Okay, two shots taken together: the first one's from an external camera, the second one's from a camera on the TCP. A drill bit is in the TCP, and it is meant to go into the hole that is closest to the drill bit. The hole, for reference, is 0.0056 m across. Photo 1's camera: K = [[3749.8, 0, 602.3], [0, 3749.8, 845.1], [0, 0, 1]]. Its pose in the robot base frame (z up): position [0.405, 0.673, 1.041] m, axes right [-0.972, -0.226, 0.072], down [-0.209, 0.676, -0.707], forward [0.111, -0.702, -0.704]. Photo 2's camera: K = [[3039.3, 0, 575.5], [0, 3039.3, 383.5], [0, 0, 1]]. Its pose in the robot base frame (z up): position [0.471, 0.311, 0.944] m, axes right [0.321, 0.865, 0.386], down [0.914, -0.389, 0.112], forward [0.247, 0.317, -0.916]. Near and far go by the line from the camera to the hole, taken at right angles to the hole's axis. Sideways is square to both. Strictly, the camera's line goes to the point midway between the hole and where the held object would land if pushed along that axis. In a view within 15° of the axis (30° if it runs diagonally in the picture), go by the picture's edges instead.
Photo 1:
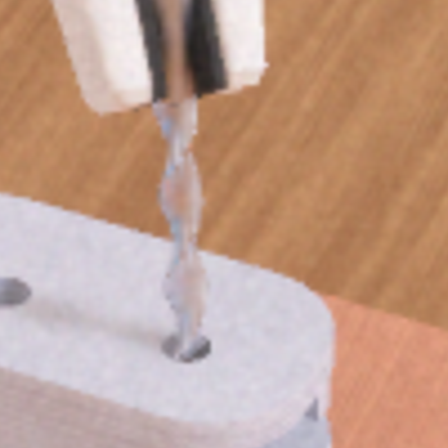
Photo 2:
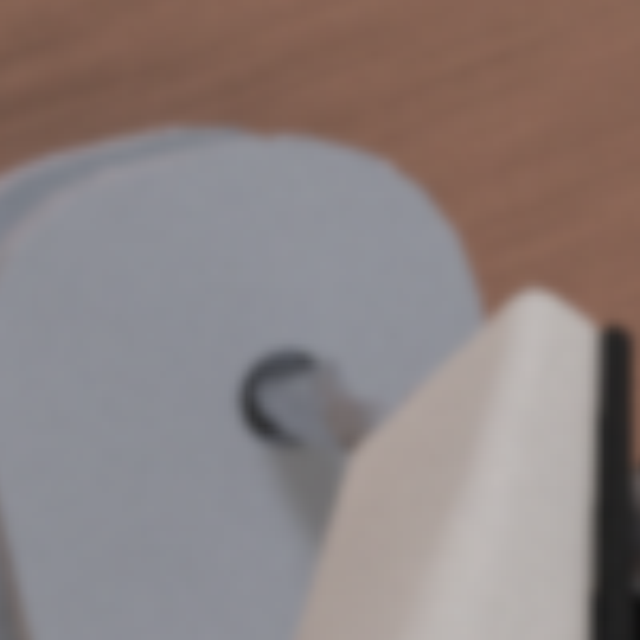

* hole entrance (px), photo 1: (186, 346)
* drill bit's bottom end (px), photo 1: (189, 348)
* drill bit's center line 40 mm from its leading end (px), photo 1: (171, 44)
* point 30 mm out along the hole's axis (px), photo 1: (184, 121)
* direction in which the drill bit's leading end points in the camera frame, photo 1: [-0.03, 0.70, 0.72]
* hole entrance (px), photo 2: (287, 399)
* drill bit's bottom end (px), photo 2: (293, 388)
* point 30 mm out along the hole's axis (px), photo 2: (478, 472)
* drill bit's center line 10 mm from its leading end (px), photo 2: (356, 414)
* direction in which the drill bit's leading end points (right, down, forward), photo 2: [-0.42, -0.14, 0.90]
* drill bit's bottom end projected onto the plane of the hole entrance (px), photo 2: (292, 388)
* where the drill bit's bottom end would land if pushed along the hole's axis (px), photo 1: (189, 350)

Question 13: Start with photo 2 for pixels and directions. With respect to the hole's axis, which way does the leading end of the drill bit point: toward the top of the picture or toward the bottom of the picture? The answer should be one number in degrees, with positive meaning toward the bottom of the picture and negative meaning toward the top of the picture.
-1

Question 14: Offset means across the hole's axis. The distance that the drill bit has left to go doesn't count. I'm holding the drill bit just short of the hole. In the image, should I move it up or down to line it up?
down

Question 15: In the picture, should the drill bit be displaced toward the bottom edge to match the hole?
Yes
